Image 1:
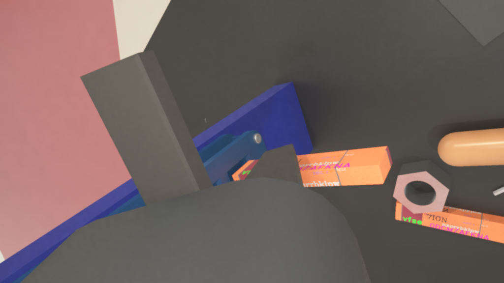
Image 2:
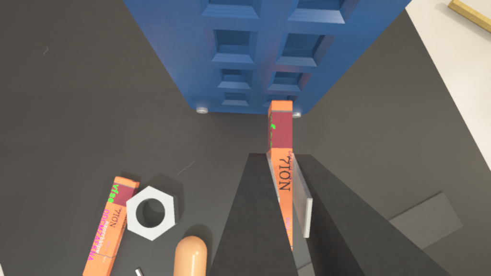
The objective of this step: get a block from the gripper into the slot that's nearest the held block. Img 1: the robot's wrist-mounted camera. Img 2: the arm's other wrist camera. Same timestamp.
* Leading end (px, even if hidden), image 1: (242, 174)
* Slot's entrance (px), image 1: (242, 172)
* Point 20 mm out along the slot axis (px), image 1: (274, 171)
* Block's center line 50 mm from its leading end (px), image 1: (334, 168)
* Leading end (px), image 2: (279, 104)
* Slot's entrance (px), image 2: (278, 101)
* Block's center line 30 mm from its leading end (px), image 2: (279, 178)
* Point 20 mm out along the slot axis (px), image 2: (277, 149)
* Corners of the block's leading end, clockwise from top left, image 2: (272, 99), (290, 100), (285, 108), (269, 108)
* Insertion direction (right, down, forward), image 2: [0.05, -0.99, 0.14]
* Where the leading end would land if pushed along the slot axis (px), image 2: (279, 100)
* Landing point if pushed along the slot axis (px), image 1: (239, 174)

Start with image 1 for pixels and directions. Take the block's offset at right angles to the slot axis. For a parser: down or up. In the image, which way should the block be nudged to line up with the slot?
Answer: up

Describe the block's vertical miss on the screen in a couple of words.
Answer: Too far down

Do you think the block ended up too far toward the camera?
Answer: Yes

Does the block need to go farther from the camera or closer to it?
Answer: Farther from the camera, by 2.0 mm.

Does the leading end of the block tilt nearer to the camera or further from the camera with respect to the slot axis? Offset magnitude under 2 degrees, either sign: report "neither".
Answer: neither

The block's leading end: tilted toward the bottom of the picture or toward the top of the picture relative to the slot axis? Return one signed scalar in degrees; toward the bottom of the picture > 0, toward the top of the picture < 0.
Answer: 1

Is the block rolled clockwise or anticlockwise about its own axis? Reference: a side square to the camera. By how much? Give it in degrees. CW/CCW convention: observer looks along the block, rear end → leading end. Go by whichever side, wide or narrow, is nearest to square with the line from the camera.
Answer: Anticlockwise, 27 degrees
